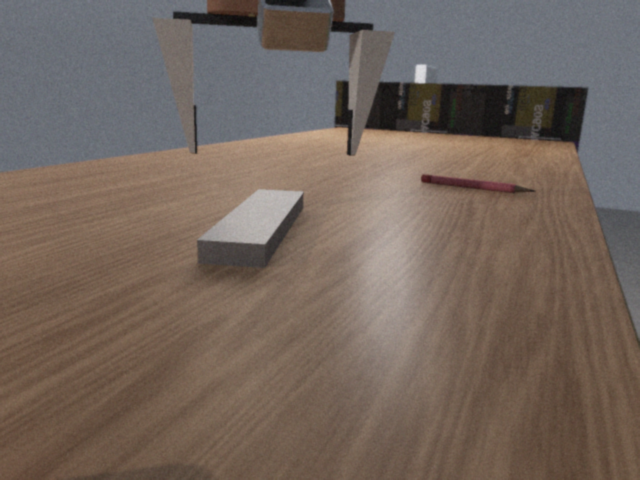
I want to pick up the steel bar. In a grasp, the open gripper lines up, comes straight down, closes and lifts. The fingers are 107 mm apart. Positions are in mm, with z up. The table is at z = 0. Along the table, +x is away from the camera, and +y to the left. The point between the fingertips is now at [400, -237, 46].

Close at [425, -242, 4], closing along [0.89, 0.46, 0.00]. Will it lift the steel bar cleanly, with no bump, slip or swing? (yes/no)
no
